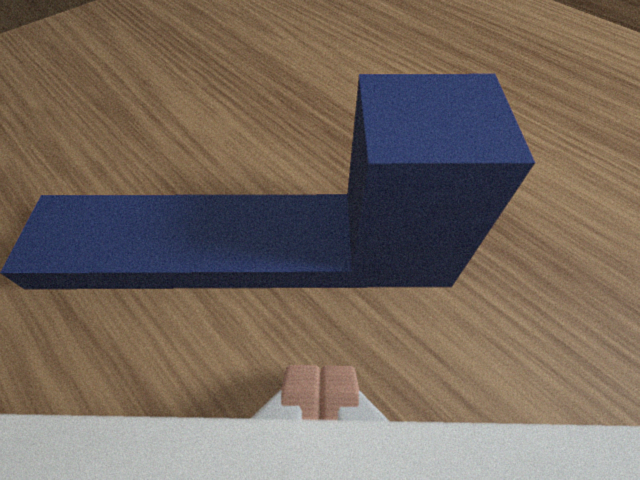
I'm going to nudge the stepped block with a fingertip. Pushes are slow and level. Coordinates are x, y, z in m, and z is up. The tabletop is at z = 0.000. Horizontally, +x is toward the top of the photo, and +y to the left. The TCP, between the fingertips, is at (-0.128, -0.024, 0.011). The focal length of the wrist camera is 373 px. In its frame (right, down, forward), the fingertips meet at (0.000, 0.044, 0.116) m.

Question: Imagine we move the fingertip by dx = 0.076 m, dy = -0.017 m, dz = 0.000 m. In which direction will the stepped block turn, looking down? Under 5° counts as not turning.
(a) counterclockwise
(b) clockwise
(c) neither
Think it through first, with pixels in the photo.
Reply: The push goes from (320, 382) to (360, 194).
In the photo, it goes mostly up.
The center of mass is at (318, 214). Projected to the push's height, it's at (318, 233).
The push's line passes right of the center of mass.
Pushing up, right of the center of mass, turns it counterclockwise.
Answer: a

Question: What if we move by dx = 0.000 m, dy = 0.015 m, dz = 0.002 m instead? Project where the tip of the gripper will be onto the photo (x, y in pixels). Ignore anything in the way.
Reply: (271, 381)

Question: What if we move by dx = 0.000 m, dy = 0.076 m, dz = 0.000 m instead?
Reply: (75, 382)
